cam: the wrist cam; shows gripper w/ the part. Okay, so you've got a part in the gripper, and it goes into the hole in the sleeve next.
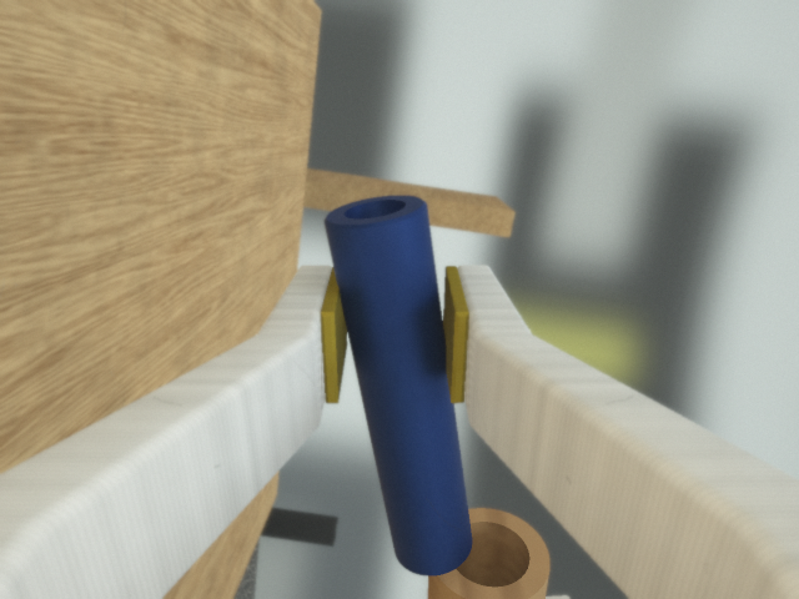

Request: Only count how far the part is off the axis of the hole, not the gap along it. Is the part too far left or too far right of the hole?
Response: left
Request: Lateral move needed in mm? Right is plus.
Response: 10.1 mm
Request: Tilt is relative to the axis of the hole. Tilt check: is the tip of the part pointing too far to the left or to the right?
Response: right
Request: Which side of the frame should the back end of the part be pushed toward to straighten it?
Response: Right
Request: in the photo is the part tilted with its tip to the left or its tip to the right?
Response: right
